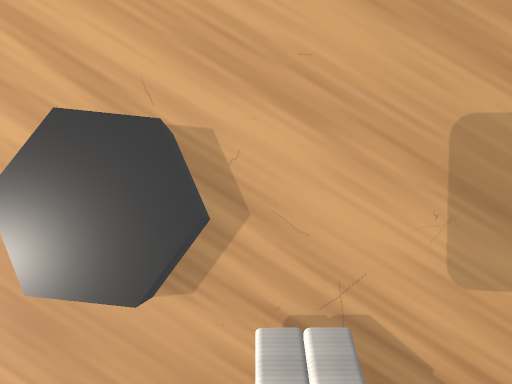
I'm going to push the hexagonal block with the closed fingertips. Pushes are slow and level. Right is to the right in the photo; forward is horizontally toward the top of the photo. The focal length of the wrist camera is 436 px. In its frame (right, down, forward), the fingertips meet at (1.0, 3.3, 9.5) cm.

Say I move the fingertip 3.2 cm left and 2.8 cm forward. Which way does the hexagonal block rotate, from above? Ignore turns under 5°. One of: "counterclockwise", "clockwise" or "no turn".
counterclockwise

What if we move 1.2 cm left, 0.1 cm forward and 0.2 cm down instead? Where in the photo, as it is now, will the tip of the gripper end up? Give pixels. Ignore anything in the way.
(245, 340)
